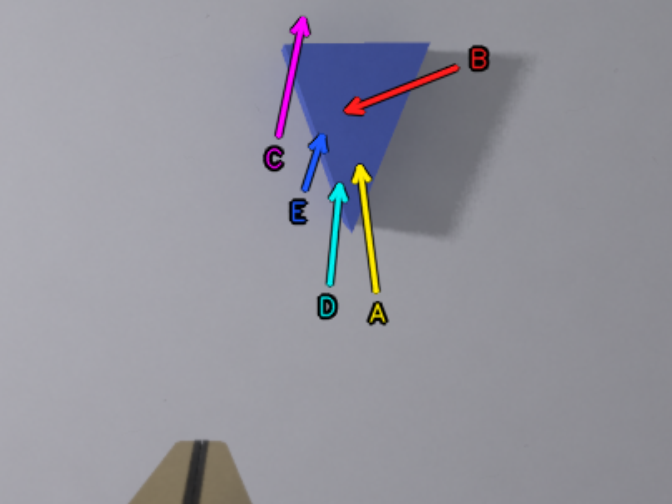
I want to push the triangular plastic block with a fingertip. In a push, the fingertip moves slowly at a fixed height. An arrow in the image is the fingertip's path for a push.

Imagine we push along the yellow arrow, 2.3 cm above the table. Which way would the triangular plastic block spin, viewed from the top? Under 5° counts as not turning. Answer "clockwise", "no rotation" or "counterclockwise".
clockwise
